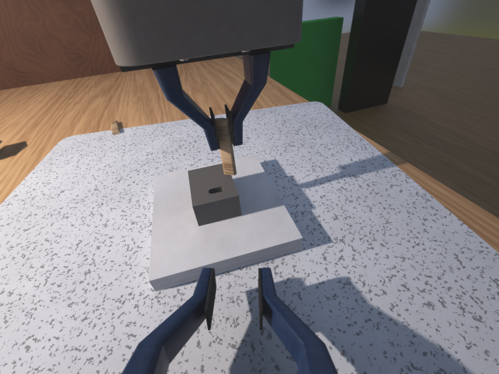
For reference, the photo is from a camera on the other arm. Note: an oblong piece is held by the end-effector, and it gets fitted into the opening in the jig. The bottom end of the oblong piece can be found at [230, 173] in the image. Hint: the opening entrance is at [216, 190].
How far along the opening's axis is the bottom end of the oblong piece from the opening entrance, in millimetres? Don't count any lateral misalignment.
1 mm
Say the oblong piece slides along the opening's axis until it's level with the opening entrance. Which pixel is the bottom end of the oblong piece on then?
[230, 174]
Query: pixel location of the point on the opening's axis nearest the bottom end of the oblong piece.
[216, 189]
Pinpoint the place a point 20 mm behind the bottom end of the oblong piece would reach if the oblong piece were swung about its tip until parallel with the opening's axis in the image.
[227, 153]
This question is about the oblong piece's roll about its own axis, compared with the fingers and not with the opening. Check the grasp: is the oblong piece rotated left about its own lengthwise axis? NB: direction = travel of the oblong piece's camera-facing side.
yes
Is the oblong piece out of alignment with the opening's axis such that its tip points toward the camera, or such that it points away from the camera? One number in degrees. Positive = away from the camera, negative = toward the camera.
-4
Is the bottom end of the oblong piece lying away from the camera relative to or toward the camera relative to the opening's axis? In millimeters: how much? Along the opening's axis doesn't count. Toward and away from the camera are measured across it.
17 mm away
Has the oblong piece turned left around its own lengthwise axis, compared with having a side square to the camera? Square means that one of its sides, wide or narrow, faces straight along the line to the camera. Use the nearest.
yes
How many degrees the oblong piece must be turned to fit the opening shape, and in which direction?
32° counterclockwise
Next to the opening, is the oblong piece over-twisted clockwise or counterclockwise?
clockwise
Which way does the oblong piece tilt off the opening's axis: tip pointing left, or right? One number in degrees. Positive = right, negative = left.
0
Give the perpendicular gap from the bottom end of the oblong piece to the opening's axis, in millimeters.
22
